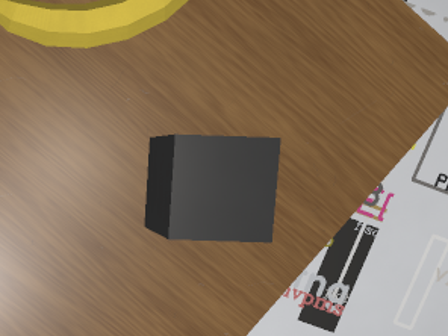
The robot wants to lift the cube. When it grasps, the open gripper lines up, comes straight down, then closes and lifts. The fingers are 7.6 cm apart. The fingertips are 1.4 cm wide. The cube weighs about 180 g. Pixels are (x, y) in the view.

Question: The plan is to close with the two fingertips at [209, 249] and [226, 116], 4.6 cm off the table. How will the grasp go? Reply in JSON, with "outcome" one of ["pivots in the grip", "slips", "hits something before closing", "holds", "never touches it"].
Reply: {"outcome": "holds"}
